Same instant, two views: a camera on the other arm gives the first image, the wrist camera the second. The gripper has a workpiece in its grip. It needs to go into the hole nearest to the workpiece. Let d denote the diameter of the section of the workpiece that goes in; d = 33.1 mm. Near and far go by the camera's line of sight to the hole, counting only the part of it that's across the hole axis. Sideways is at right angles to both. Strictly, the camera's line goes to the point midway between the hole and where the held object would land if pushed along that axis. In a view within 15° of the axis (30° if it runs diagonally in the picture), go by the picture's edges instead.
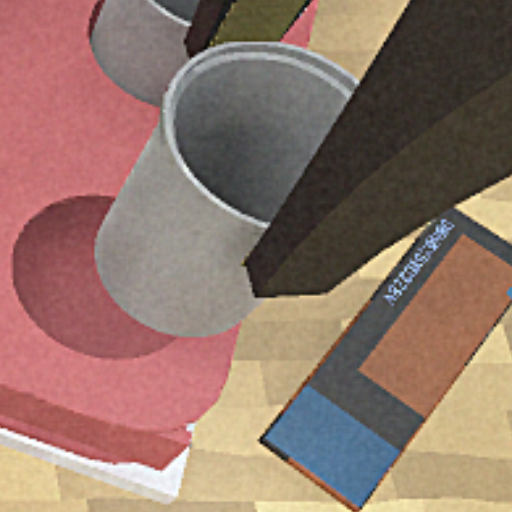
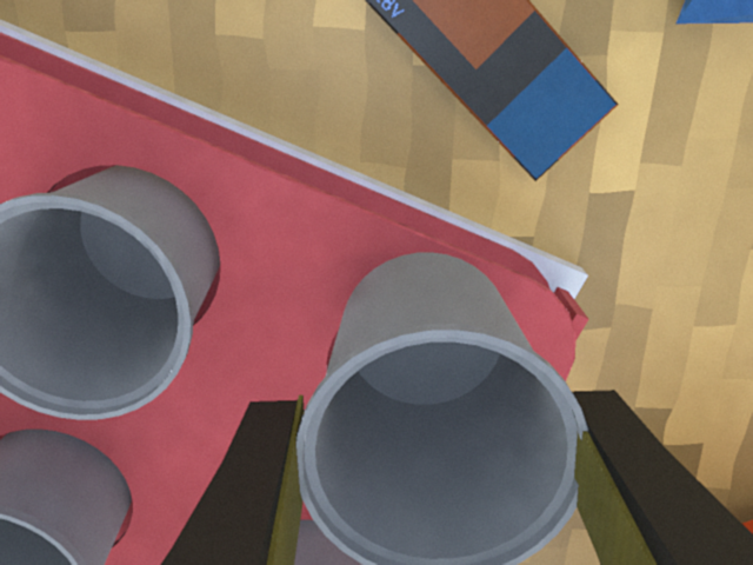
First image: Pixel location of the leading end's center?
[177, 263]
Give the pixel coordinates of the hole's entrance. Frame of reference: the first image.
[104, 274]
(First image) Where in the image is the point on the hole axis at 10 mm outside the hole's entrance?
[119, 251]
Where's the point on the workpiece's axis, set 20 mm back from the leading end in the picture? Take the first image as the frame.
[218, 211]
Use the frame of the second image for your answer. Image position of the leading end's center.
[424, 332]
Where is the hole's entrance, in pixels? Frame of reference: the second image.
[414, 371]
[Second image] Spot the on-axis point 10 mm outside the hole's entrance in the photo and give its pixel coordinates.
[418, 395]
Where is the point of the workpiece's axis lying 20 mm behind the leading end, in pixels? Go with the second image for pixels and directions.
[430, 379]
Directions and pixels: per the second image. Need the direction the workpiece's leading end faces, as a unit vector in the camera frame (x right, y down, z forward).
[0.02, -0.33, 0.94]
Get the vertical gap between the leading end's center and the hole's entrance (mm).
6.8 mm
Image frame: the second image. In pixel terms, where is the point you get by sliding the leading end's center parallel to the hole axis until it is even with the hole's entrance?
[422, 318]
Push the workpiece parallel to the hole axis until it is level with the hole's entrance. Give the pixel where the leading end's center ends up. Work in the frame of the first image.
[165, 278]
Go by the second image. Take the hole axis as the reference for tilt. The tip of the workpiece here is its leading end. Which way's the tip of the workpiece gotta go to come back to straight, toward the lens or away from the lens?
Toward
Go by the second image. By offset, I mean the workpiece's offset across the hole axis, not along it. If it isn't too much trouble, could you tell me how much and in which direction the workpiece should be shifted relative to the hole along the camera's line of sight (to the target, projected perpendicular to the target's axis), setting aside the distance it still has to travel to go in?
12.0 mm away from the camera
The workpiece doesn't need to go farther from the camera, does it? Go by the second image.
Yes, it does.
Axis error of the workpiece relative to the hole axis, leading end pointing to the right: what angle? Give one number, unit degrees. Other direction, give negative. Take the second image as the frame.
+1.1
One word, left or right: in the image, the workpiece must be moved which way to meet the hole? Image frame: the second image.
left
